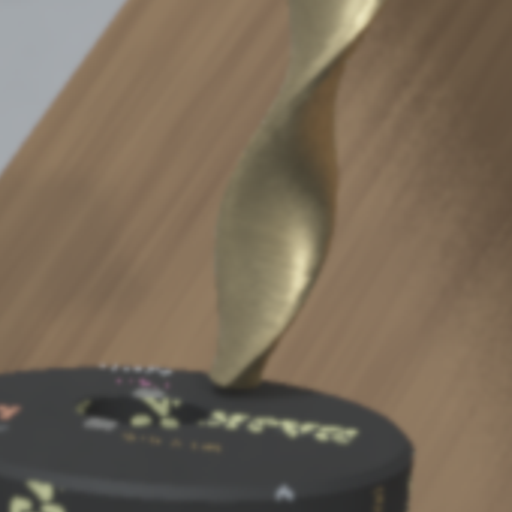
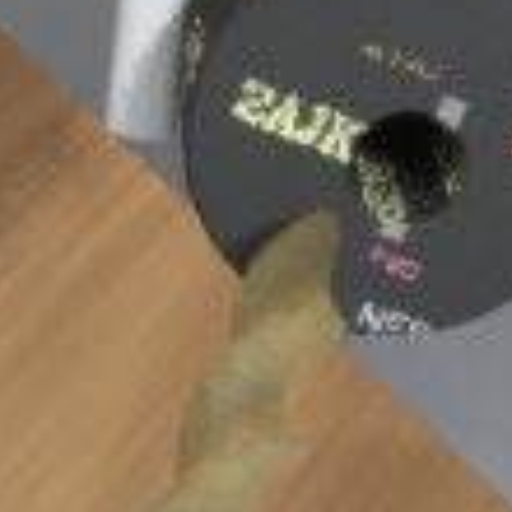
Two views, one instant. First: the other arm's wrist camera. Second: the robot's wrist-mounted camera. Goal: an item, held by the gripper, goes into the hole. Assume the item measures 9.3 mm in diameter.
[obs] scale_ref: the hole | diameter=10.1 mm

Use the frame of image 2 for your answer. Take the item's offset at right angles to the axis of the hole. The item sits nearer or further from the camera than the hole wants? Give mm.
Further, 5.9 mm.
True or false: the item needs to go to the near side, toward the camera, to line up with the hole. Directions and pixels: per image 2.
True
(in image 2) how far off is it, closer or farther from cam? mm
farther, 5.9 mm
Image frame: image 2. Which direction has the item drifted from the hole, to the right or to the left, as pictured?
It has drifted to the left.
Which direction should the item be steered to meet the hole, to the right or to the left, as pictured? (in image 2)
It should be steered to the right.
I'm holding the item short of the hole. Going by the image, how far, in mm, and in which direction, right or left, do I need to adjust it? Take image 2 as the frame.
9.7 mm, right
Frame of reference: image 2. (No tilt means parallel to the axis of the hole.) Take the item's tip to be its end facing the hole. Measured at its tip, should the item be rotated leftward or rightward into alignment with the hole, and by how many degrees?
Leftward, 10°
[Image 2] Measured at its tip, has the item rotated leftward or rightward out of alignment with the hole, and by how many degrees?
Rightward, 10°
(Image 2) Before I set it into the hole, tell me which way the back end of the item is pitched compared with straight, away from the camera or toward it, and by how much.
Toward the camera by 3°
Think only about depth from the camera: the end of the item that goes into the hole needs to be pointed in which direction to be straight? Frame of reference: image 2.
Toward the camera
